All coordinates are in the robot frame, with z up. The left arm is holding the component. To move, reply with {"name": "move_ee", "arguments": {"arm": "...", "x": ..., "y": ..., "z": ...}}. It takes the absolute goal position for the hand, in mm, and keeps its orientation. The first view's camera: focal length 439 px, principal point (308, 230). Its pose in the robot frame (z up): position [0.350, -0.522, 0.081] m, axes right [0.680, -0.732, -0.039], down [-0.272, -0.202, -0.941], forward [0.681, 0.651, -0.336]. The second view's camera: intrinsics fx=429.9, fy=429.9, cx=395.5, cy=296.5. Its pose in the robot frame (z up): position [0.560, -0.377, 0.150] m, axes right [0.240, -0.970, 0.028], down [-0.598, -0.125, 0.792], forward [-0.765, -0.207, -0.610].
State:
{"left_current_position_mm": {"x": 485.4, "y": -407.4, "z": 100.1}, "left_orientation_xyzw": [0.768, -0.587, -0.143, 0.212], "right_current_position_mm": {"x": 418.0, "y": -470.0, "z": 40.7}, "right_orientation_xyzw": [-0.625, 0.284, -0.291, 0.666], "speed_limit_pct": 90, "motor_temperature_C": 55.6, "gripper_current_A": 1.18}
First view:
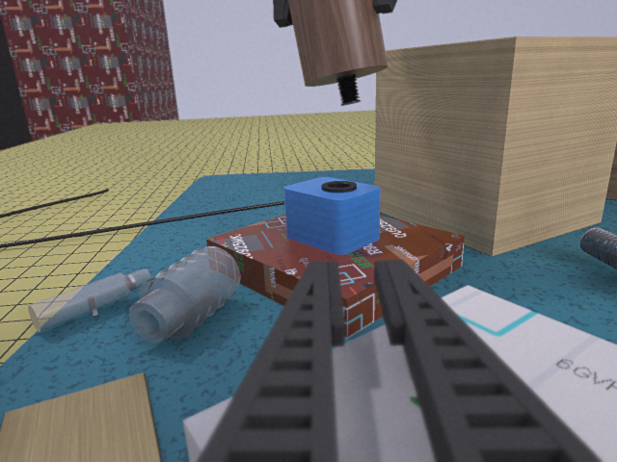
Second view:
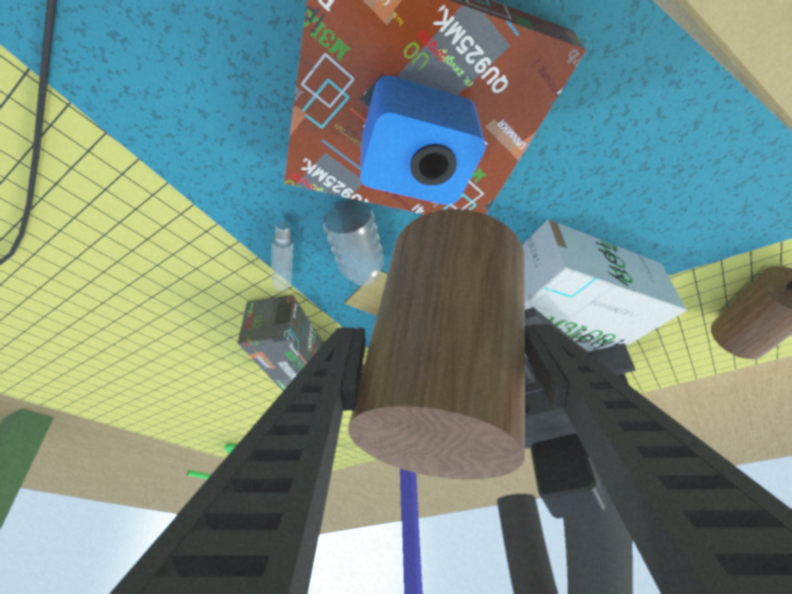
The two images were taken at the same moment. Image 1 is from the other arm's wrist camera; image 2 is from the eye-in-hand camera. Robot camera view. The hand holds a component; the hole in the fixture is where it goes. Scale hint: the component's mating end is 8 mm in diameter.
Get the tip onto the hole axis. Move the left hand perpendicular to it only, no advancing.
{"name": "move_ee", "arguments": {"arm": "left", "x": 482.1, "y": -403.6, "z": 100.1}}
